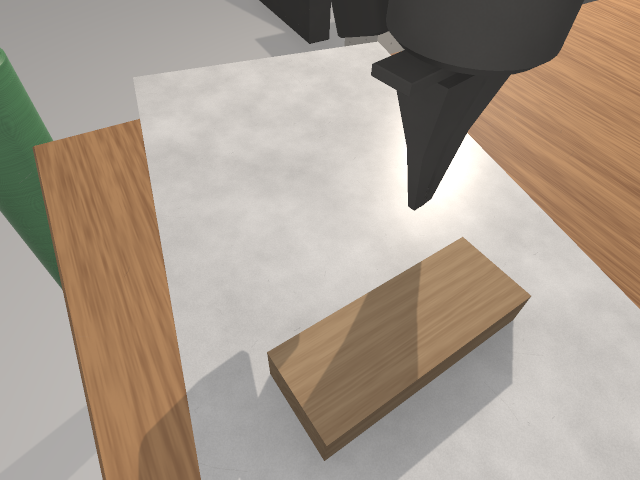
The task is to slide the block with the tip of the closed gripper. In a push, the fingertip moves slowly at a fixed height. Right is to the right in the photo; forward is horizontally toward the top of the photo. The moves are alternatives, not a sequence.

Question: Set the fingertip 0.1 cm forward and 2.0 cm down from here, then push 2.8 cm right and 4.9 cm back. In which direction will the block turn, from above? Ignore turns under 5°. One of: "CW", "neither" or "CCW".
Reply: CW

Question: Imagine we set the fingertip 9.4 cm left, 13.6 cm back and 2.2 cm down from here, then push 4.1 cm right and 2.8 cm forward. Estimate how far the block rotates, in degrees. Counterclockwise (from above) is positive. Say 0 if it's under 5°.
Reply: 0

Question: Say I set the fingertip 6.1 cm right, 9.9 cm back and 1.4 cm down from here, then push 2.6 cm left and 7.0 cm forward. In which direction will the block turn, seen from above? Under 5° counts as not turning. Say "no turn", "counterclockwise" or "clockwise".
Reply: counterclockwise

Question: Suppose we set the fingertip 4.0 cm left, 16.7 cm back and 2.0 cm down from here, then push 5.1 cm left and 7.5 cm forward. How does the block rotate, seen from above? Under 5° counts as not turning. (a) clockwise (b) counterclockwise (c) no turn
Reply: a

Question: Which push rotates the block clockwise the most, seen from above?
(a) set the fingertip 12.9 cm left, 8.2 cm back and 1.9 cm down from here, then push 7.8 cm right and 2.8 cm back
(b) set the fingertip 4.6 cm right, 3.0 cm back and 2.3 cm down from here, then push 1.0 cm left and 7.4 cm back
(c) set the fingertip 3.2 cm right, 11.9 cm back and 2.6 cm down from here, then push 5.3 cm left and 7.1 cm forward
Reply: (b)

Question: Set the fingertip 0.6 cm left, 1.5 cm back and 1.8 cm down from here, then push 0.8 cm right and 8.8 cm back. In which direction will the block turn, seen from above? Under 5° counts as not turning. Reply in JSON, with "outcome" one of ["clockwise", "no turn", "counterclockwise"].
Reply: {"outcome": "clockwise"}

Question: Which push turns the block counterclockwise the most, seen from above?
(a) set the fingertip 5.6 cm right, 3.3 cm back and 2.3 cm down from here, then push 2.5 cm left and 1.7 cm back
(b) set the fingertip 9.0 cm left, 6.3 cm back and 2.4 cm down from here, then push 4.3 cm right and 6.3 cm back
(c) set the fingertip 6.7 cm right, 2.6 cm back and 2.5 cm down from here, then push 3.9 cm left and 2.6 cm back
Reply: (b)

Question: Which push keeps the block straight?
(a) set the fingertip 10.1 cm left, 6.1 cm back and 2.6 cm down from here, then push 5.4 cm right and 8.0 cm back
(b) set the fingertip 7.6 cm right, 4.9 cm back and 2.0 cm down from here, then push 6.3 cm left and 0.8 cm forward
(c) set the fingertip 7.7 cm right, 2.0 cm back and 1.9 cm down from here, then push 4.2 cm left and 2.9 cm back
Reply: (c)
